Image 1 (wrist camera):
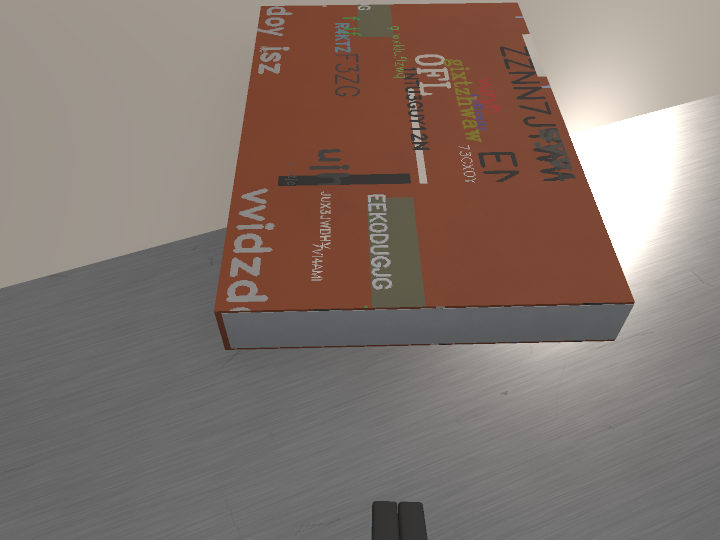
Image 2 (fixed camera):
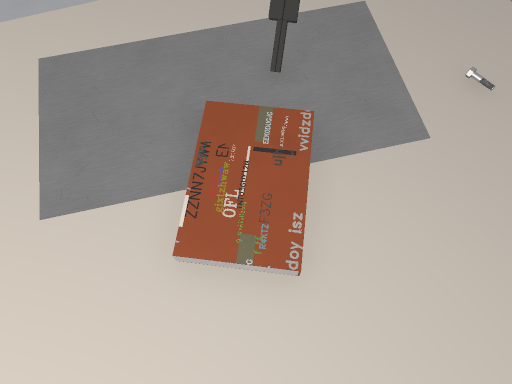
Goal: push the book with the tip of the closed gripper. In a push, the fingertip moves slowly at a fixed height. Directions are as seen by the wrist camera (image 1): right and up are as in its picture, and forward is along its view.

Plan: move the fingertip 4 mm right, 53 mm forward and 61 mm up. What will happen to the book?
It slides along with almost no turn.

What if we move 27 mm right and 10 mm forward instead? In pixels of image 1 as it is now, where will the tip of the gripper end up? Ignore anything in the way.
(494, 504)
